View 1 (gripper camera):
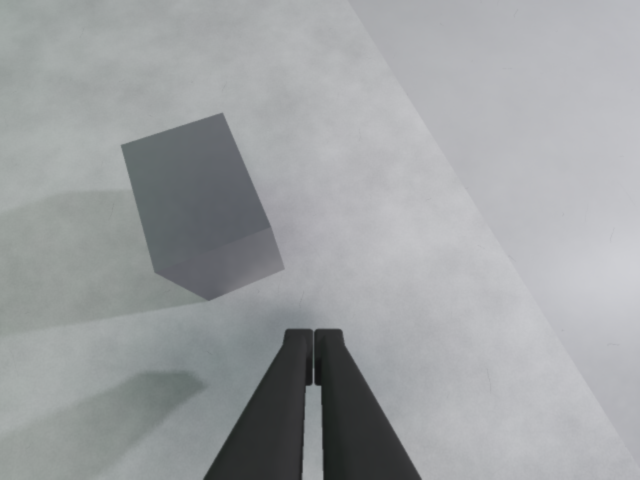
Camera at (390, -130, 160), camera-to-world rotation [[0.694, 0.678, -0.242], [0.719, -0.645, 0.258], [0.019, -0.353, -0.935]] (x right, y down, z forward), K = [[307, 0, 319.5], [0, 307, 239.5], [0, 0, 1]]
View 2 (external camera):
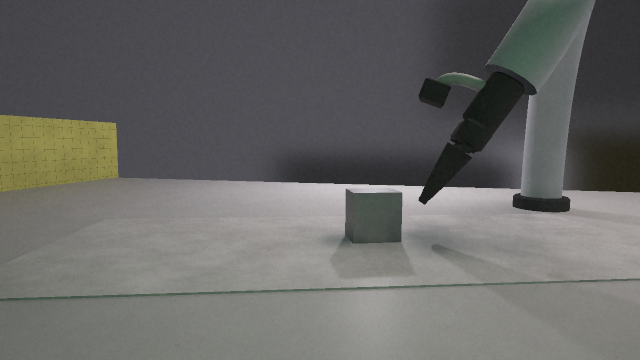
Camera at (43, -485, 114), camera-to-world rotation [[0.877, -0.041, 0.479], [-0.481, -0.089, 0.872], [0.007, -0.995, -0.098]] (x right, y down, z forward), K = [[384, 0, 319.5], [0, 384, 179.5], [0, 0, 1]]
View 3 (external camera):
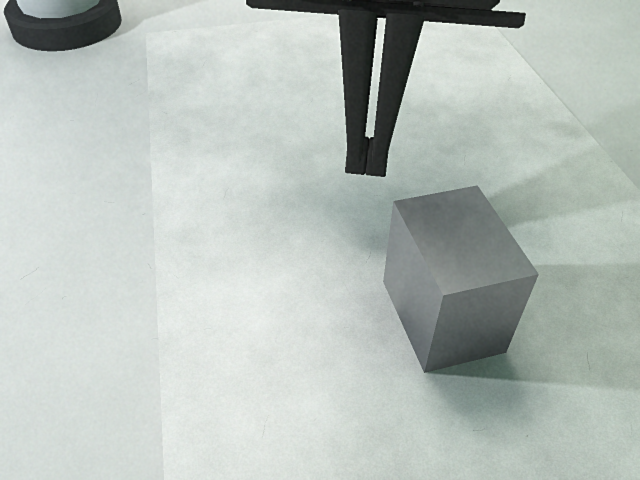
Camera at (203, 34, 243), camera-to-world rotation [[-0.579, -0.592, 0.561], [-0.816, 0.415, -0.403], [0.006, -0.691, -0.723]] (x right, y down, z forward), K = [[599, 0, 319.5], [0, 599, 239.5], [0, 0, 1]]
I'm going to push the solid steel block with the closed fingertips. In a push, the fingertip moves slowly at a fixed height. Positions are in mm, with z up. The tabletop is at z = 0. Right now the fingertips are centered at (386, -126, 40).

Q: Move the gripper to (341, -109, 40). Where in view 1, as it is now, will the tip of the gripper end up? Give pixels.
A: (268, 228)

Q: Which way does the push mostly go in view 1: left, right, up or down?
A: up

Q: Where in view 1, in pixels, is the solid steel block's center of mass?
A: (215, 216)

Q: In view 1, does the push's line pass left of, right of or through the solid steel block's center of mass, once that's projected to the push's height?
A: Right of it

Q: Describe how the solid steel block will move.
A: It slides, and turns counterclockwise by about 10° (seen from above).
